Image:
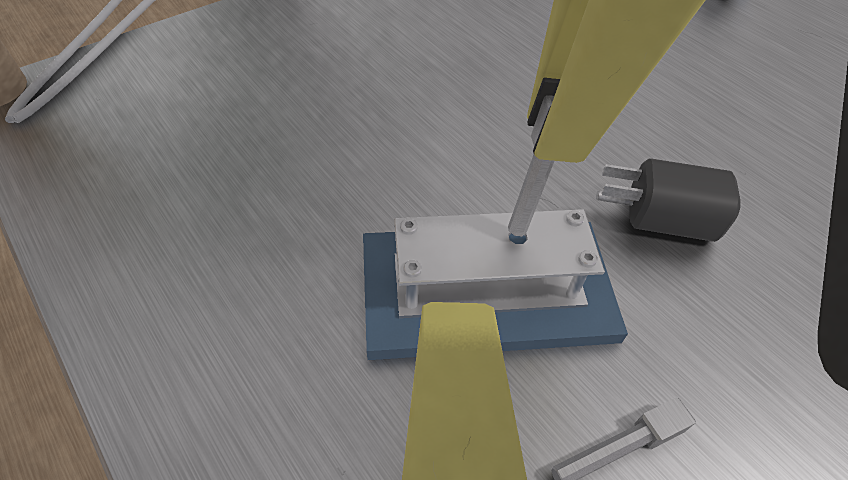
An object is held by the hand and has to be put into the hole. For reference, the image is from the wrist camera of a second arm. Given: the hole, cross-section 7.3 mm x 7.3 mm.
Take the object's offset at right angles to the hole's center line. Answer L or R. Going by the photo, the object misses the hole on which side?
L
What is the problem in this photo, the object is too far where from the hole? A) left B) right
A
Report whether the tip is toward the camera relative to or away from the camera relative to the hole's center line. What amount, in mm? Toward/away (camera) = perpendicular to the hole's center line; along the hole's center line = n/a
Toward, 0.4 mm
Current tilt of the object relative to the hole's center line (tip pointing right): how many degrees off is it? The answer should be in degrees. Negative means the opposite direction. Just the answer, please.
-4
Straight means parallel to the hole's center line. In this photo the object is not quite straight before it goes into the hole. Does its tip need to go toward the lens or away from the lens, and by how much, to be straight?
Away from the lens, 11°
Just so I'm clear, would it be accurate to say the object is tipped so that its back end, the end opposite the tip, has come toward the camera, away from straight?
No
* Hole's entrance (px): (518, 236)
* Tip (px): (516, 230)
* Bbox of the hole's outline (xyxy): [508, 229, 527, 244]
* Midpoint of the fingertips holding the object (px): (553, 140)
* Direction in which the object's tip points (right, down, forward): [-0.16, 0.72, 0.68]
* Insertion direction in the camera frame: [-0.03, 0.60, 0.80]
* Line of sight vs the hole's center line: 39°
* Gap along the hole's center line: 4.0 mm
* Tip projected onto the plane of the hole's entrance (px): (515, 236)
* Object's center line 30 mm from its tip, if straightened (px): (530, 177)
